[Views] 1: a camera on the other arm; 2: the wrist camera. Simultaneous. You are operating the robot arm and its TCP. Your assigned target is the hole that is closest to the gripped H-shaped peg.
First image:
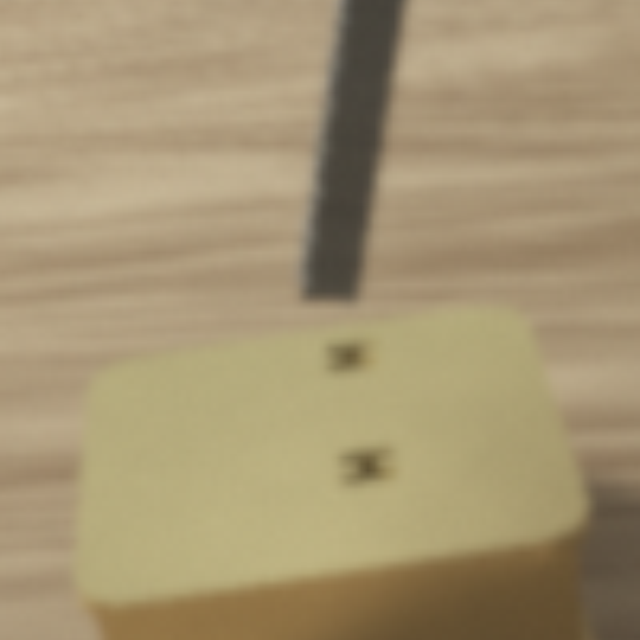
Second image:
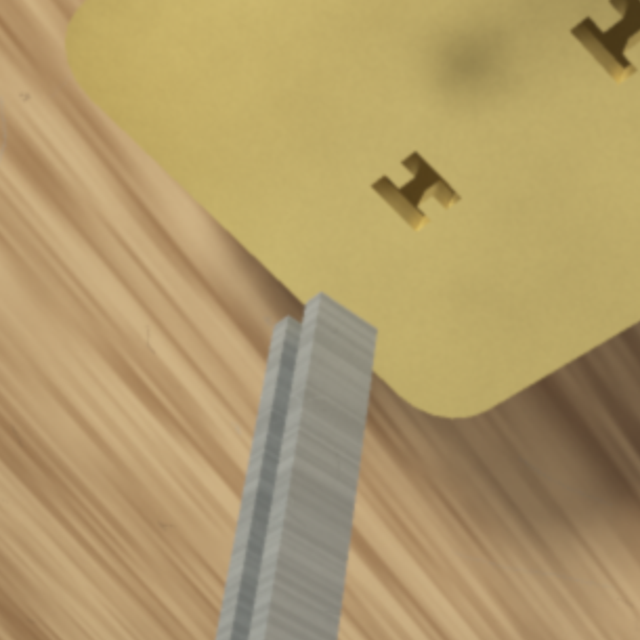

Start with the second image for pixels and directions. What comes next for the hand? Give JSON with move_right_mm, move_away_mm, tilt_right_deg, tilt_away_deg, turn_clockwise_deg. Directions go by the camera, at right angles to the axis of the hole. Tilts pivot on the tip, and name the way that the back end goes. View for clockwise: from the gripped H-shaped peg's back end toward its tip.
{"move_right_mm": 2.5, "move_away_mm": 0.9, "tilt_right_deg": -14, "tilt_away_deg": -5, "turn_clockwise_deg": 0}
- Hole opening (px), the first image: [368, 465]
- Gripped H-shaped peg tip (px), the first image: [327, 288]
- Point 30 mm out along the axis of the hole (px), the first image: [348, 324]
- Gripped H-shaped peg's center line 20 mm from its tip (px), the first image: [343, 183]
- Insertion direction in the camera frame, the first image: [0.08, 0.79, 0.60]
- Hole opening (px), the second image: [415, 192]
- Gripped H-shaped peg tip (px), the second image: [325, 327]
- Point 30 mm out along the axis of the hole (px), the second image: [357, 306]
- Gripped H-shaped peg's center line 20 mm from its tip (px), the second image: [306, 445]
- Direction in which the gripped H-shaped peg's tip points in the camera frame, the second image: [0.14, -0.77, 0.62]
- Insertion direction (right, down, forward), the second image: [0.33, -0.63, 0.70]
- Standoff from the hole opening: 37.8 mm
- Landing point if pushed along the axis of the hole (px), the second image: [403, 180]
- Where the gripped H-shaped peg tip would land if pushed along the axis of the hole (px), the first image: [353, 468]
